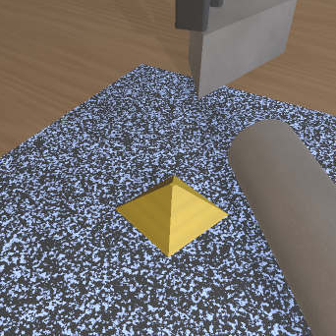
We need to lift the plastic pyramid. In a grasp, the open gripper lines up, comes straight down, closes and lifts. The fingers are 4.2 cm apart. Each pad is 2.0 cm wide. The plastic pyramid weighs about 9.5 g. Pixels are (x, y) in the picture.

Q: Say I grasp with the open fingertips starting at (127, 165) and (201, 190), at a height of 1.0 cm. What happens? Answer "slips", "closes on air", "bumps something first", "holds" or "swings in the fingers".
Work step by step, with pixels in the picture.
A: Way in: a finger hits the plastic pyramid at (196, 196).
Answer: bumps something first
